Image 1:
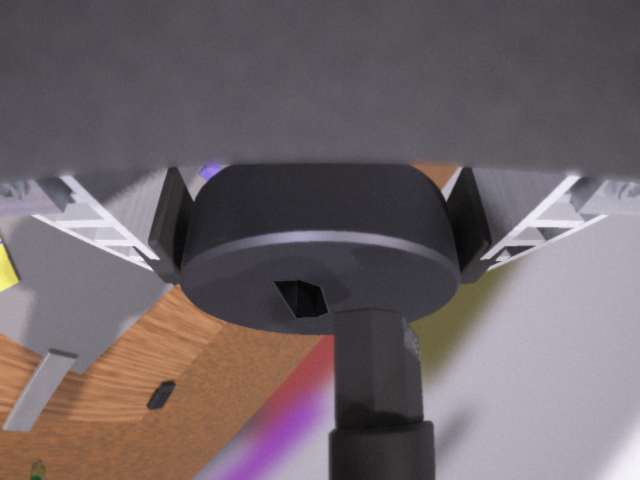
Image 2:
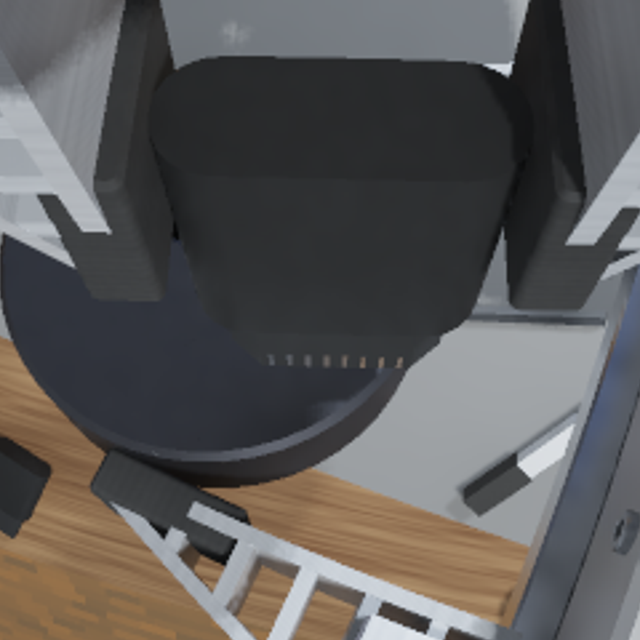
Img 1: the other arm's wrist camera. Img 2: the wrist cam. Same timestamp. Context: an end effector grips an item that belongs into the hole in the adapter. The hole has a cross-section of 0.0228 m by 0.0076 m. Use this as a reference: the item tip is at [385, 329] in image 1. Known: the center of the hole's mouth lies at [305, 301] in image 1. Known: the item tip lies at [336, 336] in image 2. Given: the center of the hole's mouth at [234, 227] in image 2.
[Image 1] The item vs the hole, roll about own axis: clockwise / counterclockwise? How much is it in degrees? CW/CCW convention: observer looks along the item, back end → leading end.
16° counterclockwise

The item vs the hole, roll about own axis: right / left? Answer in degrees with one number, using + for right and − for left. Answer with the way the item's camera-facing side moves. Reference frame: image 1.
-16

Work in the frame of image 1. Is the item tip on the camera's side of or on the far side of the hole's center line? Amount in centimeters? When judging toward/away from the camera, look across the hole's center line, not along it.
1.8 cm to the camera's side

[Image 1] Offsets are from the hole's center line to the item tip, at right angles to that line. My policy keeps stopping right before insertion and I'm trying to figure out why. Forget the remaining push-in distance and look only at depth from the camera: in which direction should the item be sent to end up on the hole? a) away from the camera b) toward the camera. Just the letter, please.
a

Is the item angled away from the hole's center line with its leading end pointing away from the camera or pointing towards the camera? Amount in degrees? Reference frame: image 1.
0°
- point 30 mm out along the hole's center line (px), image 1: [304, 456]
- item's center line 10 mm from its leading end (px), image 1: [389, 400]
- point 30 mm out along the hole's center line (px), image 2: [209, 92]
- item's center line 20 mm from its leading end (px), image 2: [338, 258]
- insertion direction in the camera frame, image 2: [0.01, 0.49, 0.87]
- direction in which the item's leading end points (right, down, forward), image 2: [0.01, 0.49, 0.87]
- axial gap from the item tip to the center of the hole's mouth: 1.1 cm
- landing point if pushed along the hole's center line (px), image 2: [335, 367]
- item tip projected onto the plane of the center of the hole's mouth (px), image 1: [380, 260]

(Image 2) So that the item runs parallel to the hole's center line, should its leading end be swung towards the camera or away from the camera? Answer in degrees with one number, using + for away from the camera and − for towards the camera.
0
